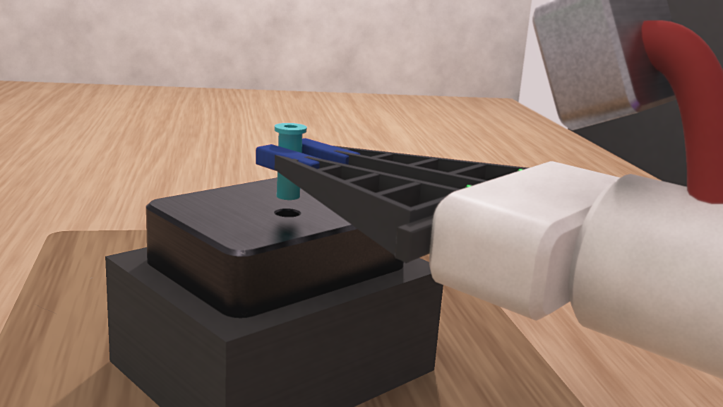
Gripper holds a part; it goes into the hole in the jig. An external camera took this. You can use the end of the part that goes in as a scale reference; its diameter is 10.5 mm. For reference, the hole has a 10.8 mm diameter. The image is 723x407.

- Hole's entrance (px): [287, 212]
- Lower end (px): [288, 196]
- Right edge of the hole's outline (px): [299, 213]
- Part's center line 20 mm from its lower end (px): [289, 153]
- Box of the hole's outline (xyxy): [275, 208, 299, 216]
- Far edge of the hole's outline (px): [287, 208]
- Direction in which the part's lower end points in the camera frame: [-0.06, 0.95, 0.31]
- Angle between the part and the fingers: 90°
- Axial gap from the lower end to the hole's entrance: 8 mm
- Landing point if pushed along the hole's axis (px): [287, 212]
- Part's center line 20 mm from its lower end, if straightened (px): [289, 153]
